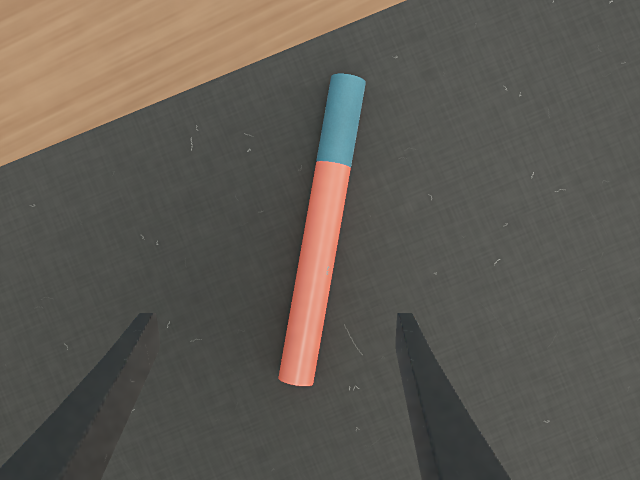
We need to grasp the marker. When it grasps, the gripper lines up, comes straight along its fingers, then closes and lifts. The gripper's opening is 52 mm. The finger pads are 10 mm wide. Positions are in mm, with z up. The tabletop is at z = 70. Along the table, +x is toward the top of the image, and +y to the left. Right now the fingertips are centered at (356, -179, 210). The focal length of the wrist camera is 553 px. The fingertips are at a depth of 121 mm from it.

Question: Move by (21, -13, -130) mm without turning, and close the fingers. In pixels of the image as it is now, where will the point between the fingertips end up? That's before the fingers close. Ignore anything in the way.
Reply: (328, 243)

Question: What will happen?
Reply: It's held firmly, and lifts cleanly.

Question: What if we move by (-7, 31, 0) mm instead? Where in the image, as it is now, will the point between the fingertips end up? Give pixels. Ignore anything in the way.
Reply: (134, 359)

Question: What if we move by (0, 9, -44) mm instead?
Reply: (258, 307)

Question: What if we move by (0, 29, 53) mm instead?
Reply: (4, 388)

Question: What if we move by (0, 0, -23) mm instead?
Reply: (284, 316)

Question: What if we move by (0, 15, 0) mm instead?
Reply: (208, 328)

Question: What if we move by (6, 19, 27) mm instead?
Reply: (149, 314)

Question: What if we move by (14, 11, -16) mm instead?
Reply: (236, 262)

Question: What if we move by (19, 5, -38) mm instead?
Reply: (272, 242)
